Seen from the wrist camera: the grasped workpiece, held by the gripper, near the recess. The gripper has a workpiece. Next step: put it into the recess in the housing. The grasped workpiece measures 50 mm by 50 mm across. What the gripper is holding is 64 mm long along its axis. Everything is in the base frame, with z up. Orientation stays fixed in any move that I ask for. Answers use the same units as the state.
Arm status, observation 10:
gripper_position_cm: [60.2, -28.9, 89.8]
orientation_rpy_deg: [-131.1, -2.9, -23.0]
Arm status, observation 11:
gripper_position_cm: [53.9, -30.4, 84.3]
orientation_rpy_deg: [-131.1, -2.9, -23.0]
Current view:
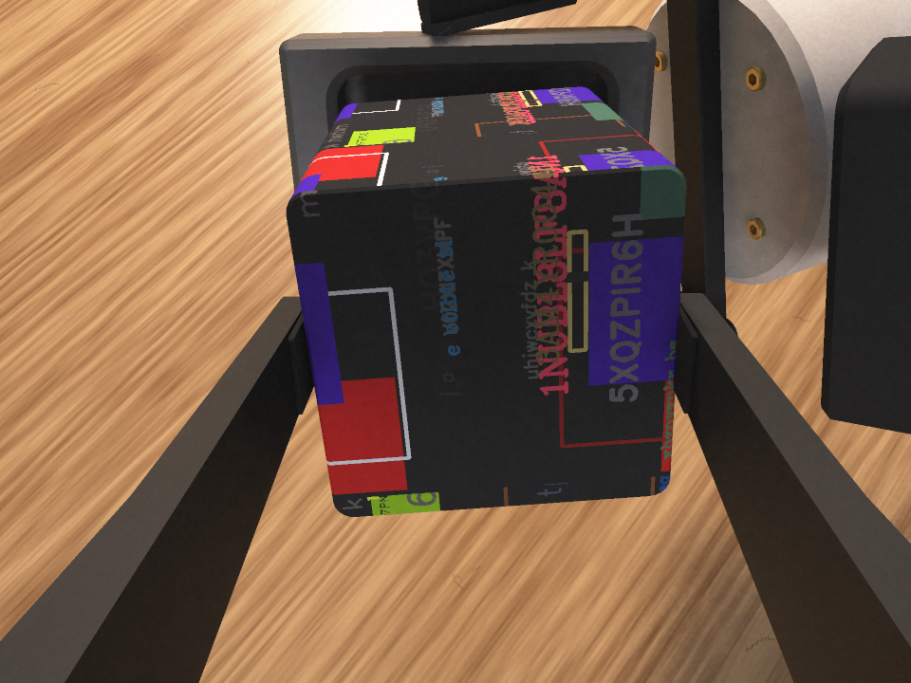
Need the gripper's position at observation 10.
[60.2, -28.9, 89.8]

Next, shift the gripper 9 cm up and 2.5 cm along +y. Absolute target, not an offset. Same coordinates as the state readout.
[53.9, -27.9, 93.3]
